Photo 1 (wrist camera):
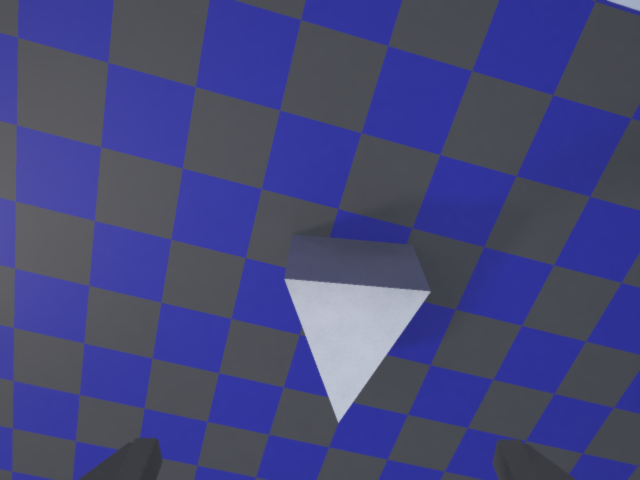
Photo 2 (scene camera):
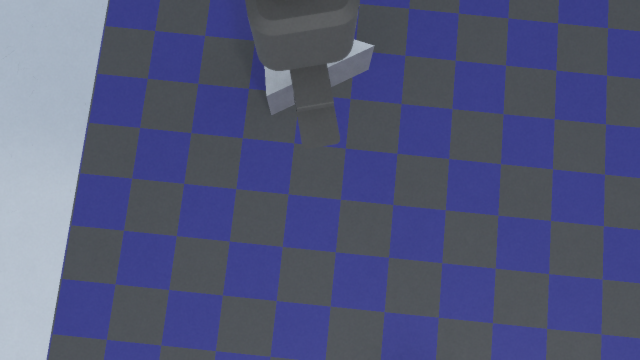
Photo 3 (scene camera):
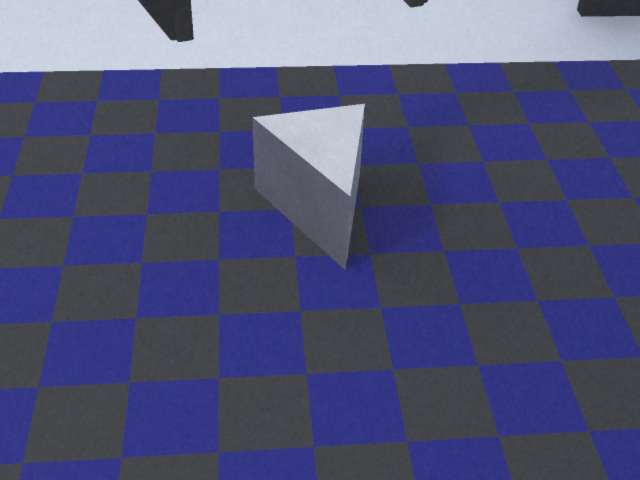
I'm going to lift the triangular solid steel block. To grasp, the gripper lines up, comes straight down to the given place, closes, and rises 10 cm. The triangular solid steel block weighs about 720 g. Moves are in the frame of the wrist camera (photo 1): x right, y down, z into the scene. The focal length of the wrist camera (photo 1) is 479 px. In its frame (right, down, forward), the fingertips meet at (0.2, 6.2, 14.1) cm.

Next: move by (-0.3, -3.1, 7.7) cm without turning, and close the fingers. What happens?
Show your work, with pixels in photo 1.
Open fingertips: (210, 308) and (425, 308)
Their height above the table: 2.3 cm
Way in: clear.
The fingers overlap it by 2.1 cm from their tips.
Width at the pads: 4.0 cm
Once gripped, the pads press on it about 20° from head-on.
Weight: about 720 g
Center of mass: (348, 306), 0.1 cm horizontally from the middle of where it's gripped
The pads can hold that.
Answer: It's held firmly, and lifts cleanly.
